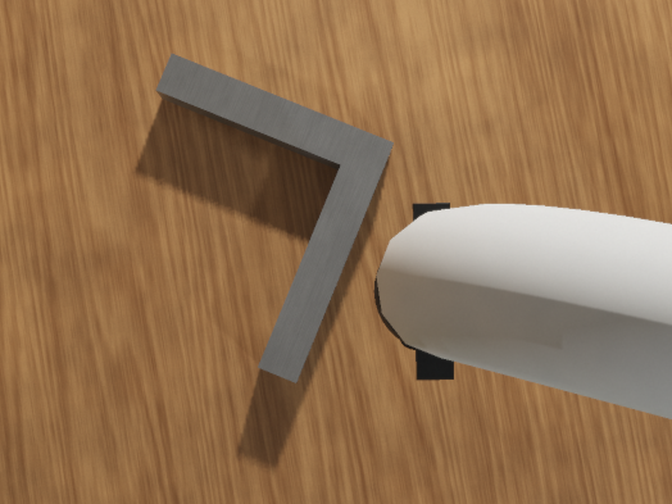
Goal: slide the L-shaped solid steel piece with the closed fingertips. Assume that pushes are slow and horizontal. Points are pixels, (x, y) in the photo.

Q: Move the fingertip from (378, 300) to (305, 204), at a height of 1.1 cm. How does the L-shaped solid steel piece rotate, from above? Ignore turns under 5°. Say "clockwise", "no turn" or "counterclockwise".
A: no turn
